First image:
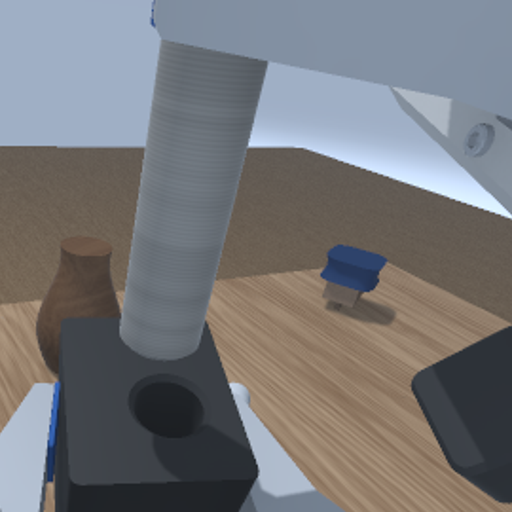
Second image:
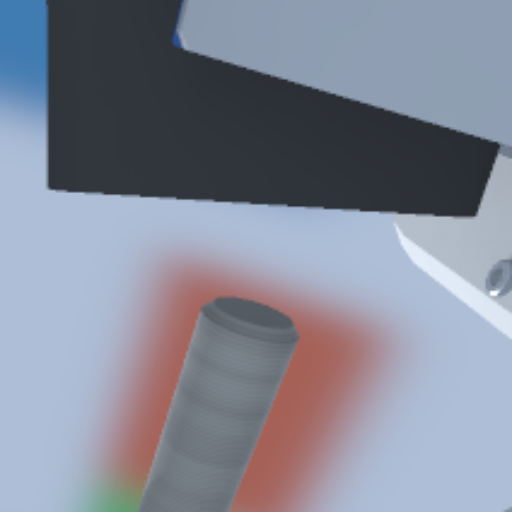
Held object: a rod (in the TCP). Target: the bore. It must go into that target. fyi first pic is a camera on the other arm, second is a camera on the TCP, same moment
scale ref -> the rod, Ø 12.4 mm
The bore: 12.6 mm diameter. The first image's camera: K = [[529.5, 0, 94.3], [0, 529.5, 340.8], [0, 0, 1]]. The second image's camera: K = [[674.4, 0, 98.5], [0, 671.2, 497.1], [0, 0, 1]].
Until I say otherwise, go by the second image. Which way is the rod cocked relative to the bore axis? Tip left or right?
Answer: Right

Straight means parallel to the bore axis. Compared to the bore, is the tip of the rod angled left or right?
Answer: Right.
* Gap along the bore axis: 15.2 mm

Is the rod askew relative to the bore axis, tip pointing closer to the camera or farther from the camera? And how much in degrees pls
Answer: Farther, 3 degrees

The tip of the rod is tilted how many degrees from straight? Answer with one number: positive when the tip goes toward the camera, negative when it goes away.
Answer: -3°
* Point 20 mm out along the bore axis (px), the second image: (252, 364)
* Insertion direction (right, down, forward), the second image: [0.04, -0.82, -0.57]
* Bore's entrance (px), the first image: (169, 404)
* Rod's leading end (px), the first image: (157, 342)

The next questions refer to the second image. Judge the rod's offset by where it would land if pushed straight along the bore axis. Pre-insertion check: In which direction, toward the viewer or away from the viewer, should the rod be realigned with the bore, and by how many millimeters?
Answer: Toward the viewer, 4.5 mm

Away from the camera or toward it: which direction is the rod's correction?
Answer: Toward the camera.
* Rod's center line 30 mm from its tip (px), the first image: (196, 141)
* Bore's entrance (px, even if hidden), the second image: (286, 182)
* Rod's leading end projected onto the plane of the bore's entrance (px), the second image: (278, 174)
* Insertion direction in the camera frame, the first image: [-0.08, 0.72, 0.69]
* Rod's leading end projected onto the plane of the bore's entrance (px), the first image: (144, 404)
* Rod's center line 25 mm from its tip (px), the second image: (192, 482)
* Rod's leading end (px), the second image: (253, 312)

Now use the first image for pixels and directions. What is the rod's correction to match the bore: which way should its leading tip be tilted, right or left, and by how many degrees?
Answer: Left, 2 degrees

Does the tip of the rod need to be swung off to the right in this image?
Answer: No.
